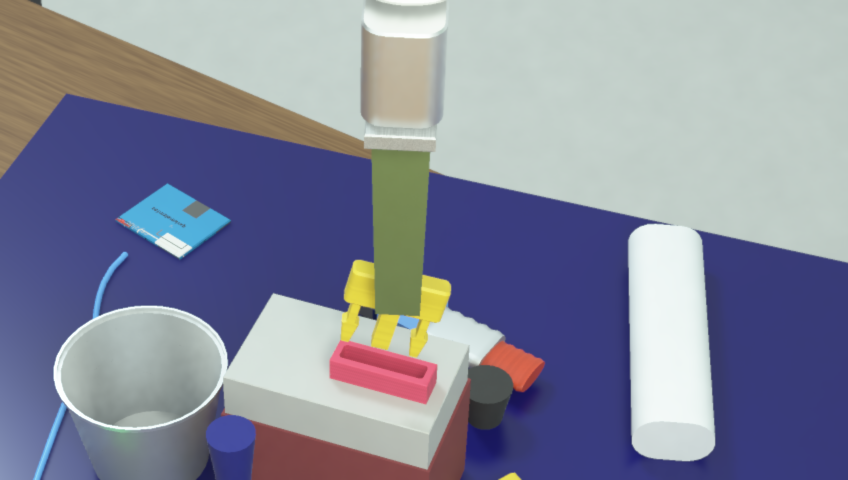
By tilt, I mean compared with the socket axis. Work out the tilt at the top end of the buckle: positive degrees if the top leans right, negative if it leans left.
+14°
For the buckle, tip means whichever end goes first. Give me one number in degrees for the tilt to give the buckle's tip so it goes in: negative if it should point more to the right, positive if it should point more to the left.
-14°
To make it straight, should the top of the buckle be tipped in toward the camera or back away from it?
It should be tipped 5 degrees in toward the camera.
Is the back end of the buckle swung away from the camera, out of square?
Yes
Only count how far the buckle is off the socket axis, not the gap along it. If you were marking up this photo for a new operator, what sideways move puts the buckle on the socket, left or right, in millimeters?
Right, 2 mm
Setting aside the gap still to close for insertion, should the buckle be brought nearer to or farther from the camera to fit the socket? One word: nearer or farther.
farther
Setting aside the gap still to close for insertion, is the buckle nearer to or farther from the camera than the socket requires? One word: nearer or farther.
nearer
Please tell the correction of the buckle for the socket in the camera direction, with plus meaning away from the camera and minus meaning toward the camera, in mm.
+5 mm
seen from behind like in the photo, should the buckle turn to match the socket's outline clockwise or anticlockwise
clockwise
